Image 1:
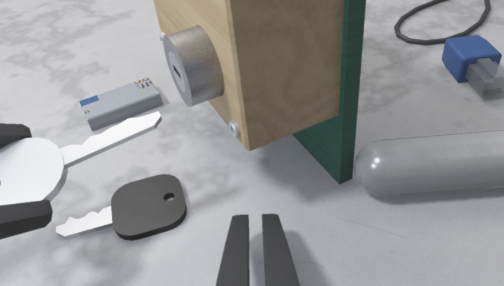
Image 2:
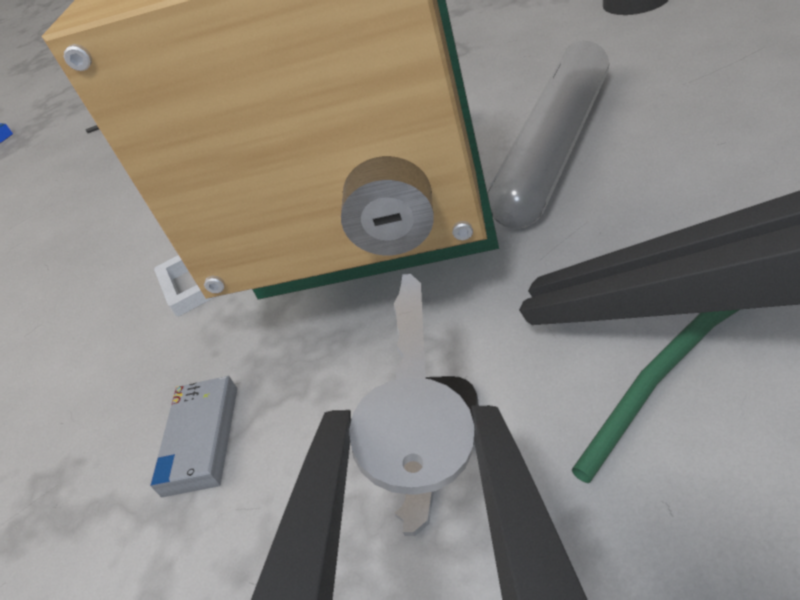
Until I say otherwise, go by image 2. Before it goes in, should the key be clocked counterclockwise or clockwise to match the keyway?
counterclockwise
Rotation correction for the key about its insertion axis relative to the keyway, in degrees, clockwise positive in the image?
-13.2
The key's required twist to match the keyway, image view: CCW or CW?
CCW
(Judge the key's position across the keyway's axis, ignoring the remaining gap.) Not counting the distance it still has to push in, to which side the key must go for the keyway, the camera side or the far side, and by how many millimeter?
To the camera side, 10.7 mm.
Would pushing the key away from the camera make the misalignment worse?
Yes
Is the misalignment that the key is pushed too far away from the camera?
Yes
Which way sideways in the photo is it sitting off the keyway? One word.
right
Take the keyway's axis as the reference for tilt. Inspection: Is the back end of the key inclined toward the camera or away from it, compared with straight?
The back end is inclined 5.8° away from the camera.
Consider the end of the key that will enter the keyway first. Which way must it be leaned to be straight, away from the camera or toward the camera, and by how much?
Away from the camera, 5.8°
